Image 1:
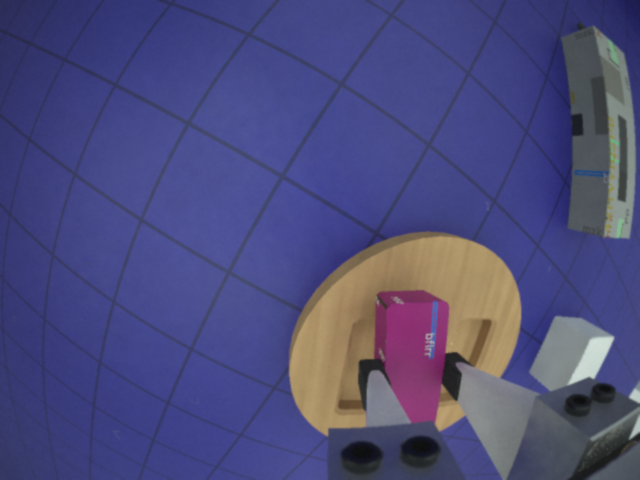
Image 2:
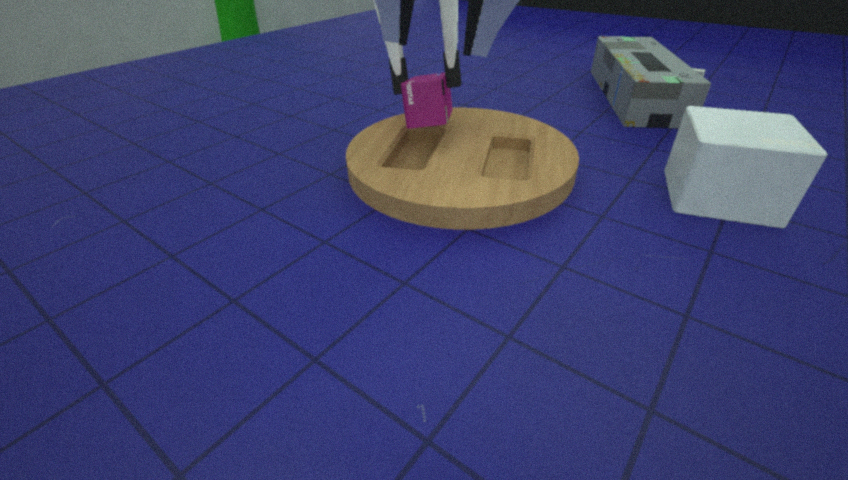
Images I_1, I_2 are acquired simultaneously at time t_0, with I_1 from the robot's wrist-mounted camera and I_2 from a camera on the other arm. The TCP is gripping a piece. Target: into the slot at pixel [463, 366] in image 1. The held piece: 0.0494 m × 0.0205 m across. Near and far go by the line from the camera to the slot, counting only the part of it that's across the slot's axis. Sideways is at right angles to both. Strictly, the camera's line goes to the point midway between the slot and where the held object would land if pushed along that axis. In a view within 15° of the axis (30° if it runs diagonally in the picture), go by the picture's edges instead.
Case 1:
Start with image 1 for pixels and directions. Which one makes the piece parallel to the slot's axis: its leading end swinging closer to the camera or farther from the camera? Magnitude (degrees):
14.0 deg closer
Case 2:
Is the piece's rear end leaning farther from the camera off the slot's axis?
no
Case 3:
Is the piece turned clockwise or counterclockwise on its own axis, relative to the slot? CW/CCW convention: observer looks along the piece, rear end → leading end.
counterclockwise
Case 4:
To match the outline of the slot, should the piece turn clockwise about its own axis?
yes
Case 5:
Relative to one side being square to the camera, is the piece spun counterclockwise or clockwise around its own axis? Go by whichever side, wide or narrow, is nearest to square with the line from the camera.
clockwise
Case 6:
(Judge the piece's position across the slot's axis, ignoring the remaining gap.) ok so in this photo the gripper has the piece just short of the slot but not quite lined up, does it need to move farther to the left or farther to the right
farther to the right
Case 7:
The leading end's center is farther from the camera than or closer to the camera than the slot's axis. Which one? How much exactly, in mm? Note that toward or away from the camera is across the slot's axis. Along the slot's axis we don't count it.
43 mm closer
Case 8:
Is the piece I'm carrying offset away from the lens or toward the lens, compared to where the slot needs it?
It's offset toward the lens.
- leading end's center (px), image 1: (399, 351)
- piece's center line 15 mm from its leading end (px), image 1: (409, 367)
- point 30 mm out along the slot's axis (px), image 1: (496, 402)
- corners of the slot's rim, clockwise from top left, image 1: (461, 322), (495, 320), (463, 400), (430, 405)
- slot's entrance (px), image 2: (508, 153)
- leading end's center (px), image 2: (431, 118)
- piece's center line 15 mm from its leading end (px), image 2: (428, 90)
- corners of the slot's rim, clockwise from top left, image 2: (492, 132), (531, 135), (527, 179), (480, 174)
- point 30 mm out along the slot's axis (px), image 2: (514, 94)
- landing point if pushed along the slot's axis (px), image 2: (431, 134)
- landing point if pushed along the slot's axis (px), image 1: (392, 340)
